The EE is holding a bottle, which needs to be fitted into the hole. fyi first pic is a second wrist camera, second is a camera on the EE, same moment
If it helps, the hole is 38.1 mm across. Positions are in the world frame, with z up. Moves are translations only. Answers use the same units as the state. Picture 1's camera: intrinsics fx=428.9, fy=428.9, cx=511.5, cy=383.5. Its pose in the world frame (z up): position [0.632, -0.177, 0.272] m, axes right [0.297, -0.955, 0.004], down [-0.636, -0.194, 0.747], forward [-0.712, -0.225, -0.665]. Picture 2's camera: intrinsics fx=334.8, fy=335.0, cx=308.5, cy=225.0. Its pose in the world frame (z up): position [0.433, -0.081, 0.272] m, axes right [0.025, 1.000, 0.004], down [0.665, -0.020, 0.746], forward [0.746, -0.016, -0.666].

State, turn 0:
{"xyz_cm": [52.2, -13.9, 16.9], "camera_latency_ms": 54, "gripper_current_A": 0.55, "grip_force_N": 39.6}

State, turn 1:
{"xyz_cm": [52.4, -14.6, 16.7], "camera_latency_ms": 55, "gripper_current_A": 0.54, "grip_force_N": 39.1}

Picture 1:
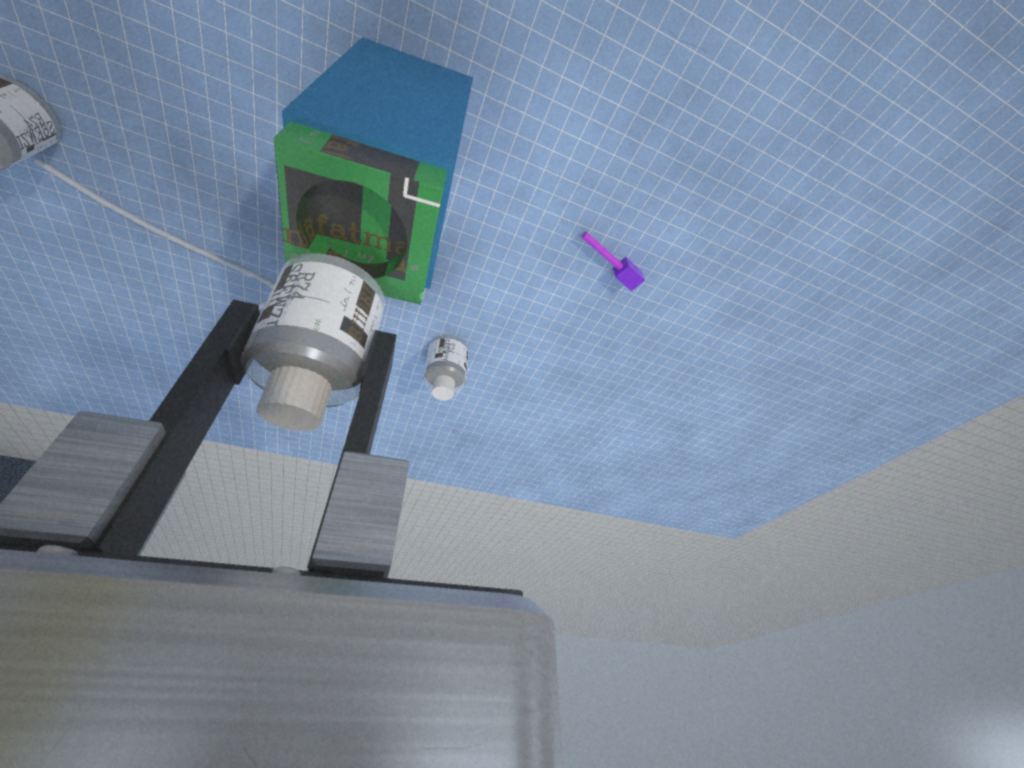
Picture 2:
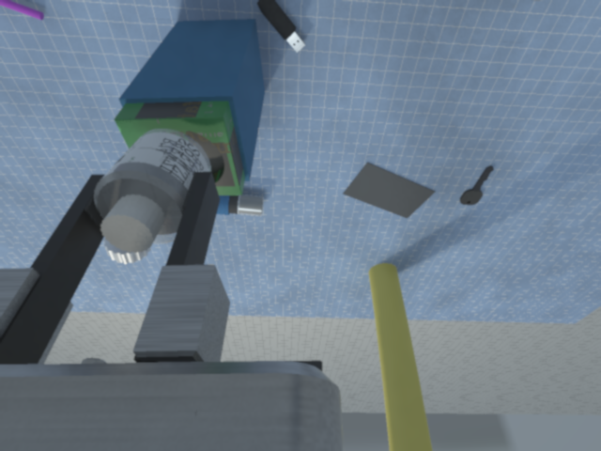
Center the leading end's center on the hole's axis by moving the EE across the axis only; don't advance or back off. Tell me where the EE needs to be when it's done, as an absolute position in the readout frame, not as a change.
[53.6, -14.7, 16.7]
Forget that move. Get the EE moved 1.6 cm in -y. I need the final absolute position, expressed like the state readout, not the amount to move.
[52.4, -16.2, 16.7]
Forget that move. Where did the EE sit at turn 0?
[52.2, -13.9, 16.9]
